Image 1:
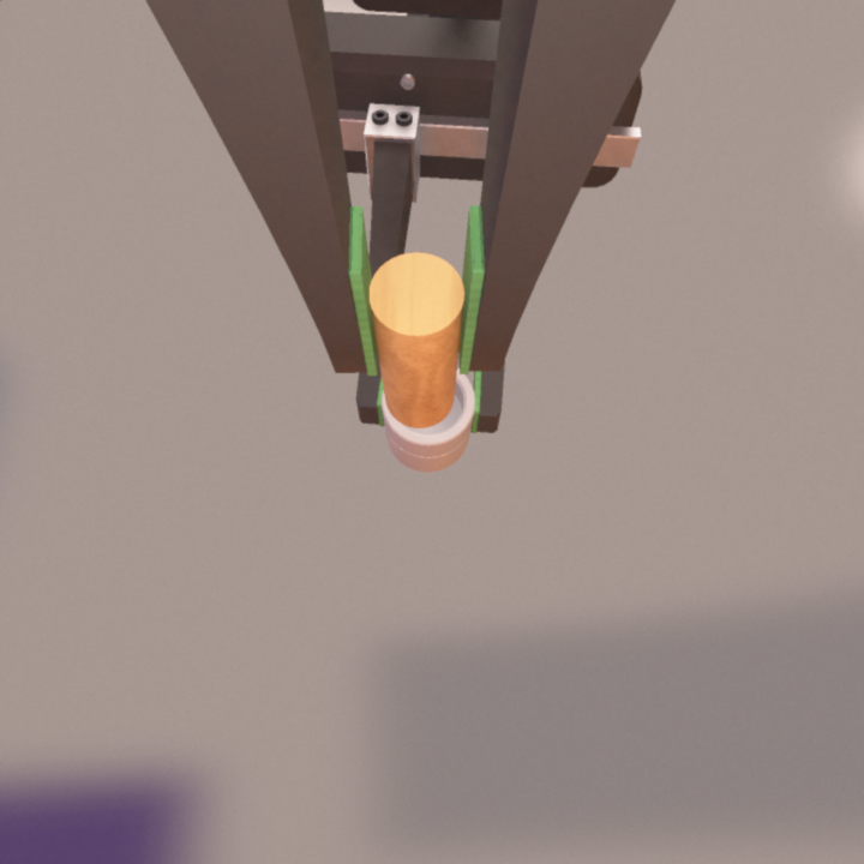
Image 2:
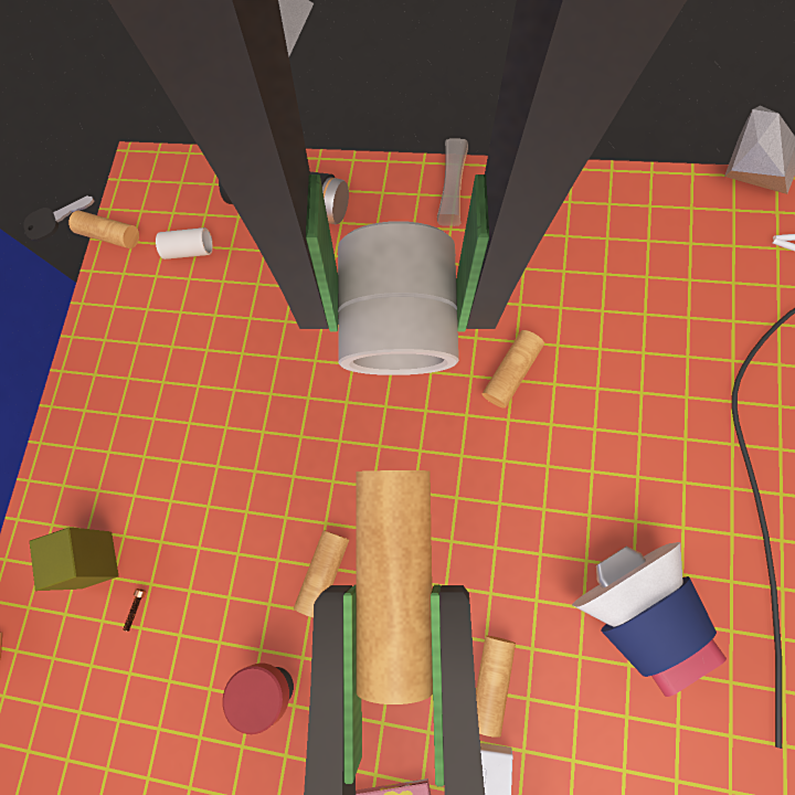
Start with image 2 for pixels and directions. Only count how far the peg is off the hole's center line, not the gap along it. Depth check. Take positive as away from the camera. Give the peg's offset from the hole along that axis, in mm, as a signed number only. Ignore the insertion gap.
+8
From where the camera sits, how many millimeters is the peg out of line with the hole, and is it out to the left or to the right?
1 mm, to the left
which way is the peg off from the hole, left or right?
left
